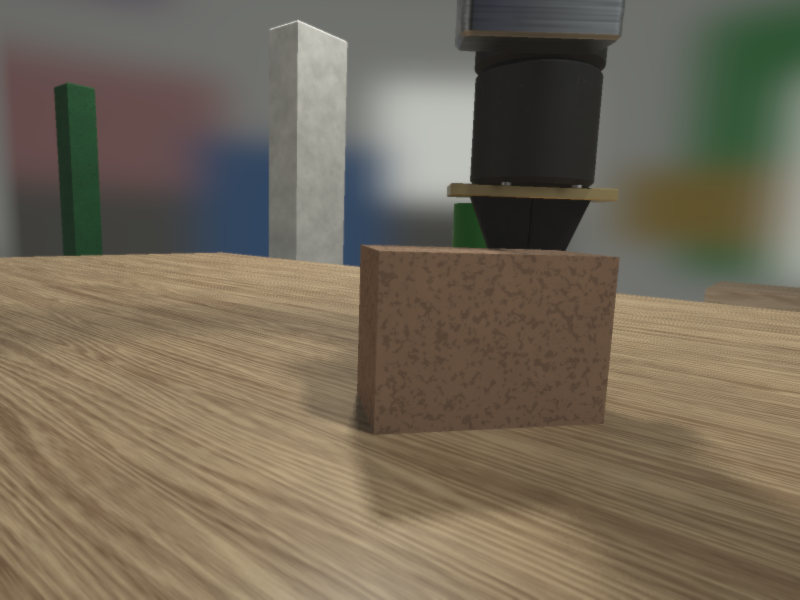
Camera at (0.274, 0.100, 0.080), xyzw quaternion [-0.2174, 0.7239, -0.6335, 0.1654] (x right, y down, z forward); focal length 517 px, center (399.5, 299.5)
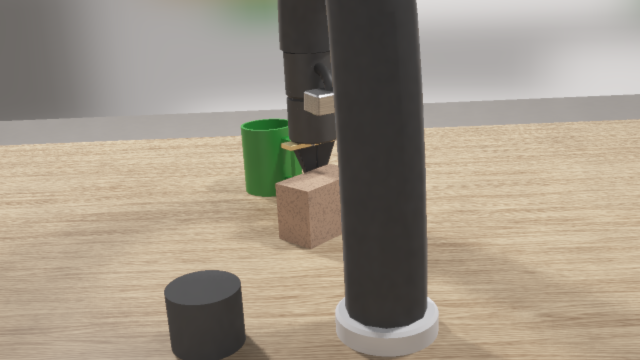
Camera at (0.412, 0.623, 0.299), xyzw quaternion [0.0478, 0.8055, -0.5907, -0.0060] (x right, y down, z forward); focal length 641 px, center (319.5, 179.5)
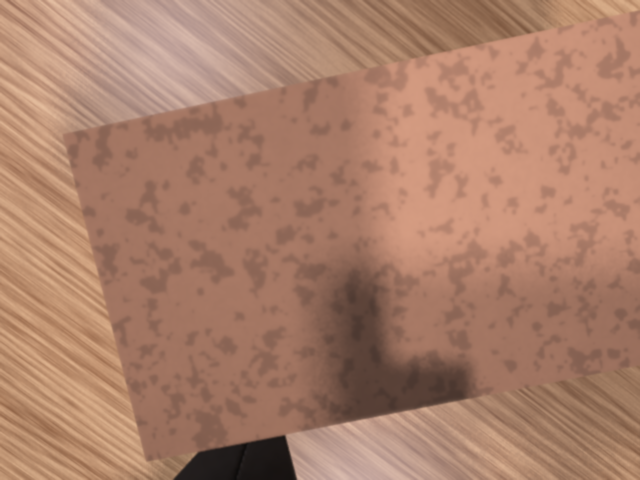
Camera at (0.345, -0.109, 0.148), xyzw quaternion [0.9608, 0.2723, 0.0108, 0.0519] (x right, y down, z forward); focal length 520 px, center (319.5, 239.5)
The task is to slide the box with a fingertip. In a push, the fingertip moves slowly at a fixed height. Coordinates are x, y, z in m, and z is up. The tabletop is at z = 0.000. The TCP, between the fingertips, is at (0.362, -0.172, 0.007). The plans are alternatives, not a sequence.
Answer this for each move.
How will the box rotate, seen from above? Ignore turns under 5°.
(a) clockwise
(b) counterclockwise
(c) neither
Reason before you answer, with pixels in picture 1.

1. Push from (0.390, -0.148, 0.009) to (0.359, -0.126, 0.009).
Center of mass: (476, 330)
Path: (453, 360) to (491, 380)
Looking along the push, its line passes 0.015 m left of the center of mass.
Pushing on the left turns it clockwise.
Answer: a

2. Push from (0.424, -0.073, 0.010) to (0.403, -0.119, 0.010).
Center of mass: (476, 330)
Path: (312, 377) to (405, 363)
Looking along the push, its line passes 0.042 m left of the center of mass.
Pushing on the left turns it clockwise.
Answer: a
